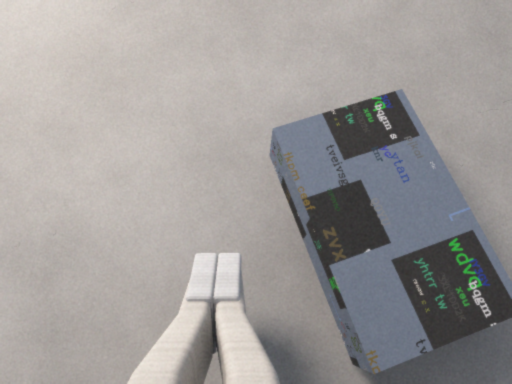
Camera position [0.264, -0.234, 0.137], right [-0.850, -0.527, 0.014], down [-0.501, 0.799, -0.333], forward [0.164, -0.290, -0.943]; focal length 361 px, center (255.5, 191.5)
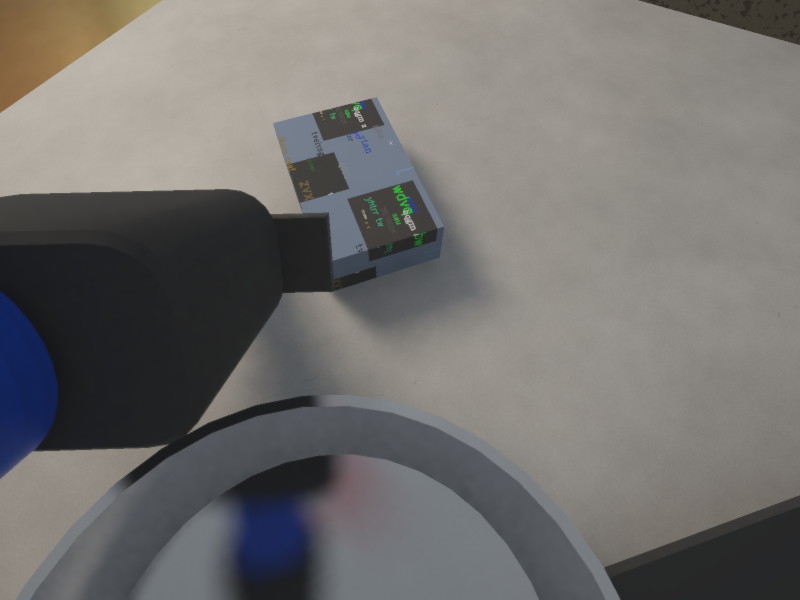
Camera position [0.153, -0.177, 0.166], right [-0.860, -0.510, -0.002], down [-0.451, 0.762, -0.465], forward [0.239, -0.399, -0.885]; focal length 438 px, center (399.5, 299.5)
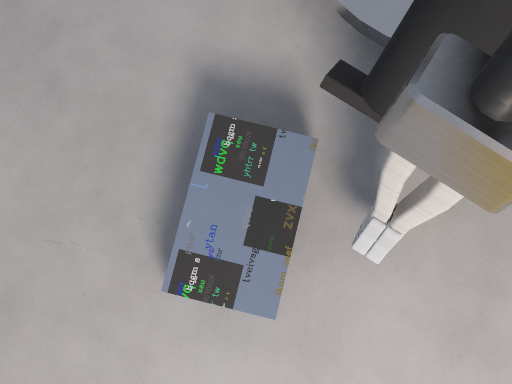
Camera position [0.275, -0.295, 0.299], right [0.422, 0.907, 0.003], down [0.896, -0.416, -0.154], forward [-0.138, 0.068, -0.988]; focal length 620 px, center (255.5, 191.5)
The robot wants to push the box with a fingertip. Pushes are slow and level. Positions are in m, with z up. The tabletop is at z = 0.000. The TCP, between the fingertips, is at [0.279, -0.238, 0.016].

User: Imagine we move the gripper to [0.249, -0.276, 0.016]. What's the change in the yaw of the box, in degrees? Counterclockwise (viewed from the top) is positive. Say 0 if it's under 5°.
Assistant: 0
